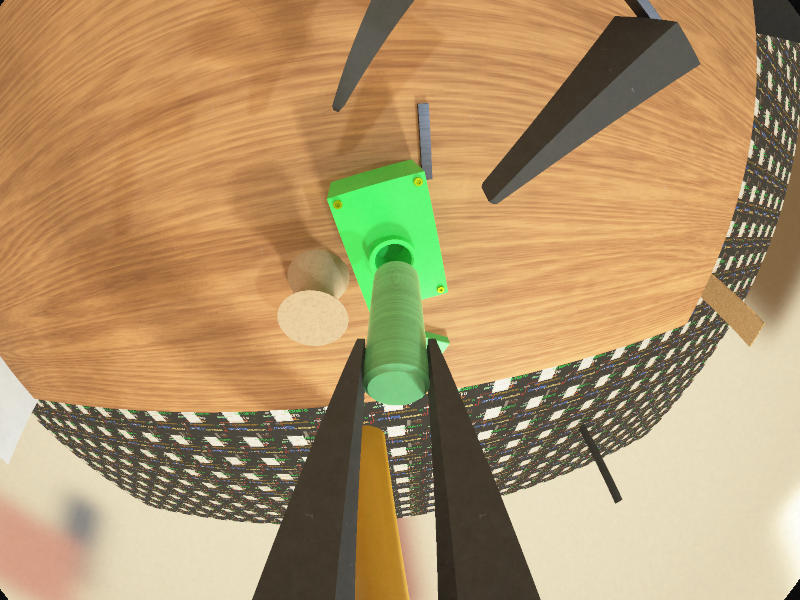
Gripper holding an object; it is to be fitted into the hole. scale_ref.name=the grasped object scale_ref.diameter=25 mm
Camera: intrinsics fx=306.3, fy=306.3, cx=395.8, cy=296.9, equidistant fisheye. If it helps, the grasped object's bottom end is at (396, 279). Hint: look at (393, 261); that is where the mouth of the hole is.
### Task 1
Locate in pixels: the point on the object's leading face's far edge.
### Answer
(400, 294)
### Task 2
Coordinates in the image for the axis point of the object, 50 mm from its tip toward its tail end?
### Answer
(396, 343)
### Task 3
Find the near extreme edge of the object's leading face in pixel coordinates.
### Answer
(392, 262)
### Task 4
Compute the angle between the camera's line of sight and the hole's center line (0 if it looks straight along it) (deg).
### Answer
30.1 deg
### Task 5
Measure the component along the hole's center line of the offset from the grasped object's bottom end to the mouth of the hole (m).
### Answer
0.0409 m
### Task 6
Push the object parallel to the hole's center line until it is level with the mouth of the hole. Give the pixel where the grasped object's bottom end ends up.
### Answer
(387, 246)
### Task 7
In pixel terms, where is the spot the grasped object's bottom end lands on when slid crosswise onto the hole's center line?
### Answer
(402, 296)
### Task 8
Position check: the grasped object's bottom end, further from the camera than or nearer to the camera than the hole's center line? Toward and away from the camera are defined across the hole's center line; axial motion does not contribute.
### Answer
Nearer
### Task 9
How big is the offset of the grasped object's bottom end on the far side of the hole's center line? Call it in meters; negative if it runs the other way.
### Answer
-0.0125
